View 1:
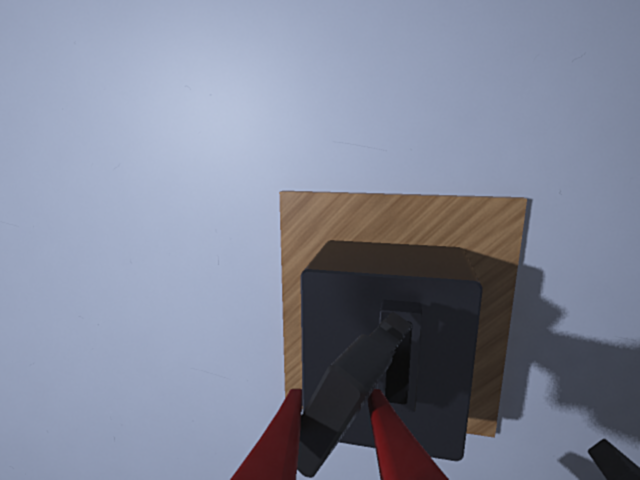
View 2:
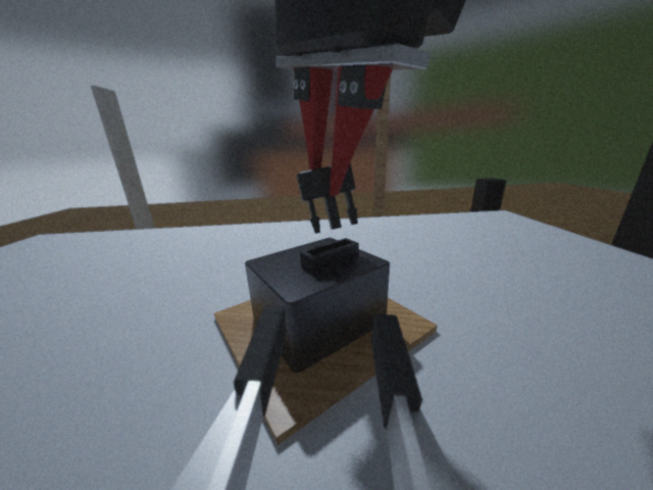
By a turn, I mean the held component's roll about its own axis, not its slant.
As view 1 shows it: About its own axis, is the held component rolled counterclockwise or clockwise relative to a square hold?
clockwise

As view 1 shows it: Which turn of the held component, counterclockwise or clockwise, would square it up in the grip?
counterclockwise

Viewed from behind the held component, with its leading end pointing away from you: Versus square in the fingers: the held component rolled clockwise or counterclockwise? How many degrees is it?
25° clockwise
